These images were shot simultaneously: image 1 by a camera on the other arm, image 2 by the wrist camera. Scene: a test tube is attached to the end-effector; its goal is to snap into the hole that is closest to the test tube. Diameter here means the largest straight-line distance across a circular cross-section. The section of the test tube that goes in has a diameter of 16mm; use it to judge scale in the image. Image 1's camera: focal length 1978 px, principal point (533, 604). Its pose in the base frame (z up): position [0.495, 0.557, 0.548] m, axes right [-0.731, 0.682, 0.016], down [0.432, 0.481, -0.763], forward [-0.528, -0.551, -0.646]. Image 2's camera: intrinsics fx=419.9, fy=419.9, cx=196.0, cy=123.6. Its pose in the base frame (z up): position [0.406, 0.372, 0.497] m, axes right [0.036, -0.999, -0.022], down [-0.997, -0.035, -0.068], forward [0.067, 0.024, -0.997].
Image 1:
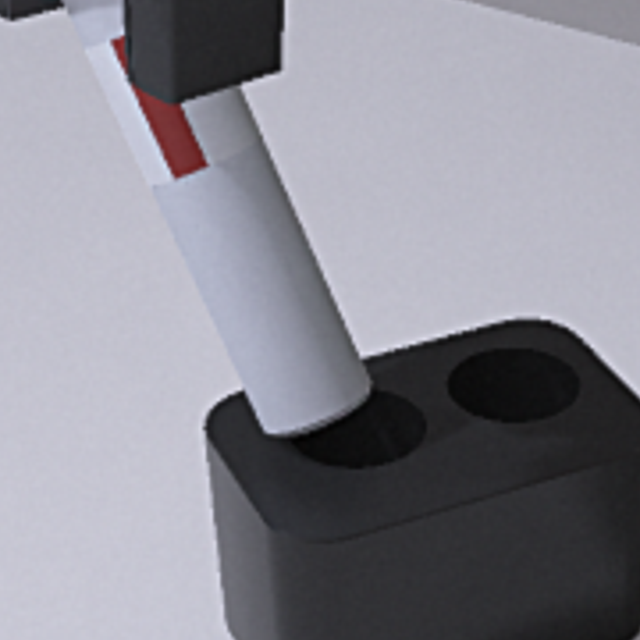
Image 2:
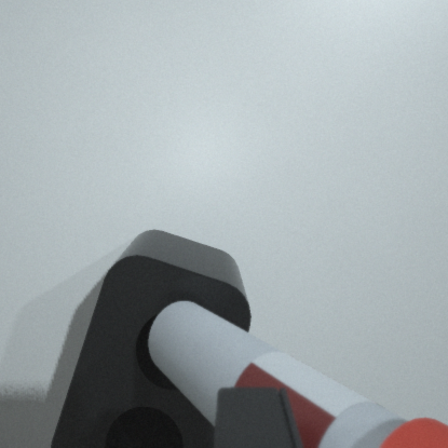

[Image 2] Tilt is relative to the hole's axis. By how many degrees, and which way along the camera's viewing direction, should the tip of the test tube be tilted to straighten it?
9° toward the camera
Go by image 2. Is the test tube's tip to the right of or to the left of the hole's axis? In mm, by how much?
1 mm right
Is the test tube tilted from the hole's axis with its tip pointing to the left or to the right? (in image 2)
Left
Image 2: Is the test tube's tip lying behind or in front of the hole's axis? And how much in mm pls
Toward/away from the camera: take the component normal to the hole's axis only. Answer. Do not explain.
5 mm in front
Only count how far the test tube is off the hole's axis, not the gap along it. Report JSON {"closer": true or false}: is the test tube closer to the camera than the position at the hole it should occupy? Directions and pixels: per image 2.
{"closer": true}
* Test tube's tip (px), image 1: (320, 412)
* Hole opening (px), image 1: (357, 427)
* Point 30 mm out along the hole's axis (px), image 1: (348, 236)
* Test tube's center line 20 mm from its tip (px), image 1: (258, 277)
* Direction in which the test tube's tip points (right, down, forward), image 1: [0.37, 0.85, 0.37]
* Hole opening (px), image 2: (174, 349)
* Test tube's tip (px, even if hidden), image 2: (179, 335)
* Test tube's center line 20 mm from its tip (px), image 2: (220, 367)
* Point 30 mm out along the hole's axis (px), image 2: (161, 430)
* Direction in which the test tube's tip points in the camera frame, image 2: [-0.44, 0.14, 0.89]
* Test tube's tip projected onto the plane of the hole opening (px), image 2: (180, 327)
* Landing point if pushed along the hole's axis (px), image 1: (322, 438)
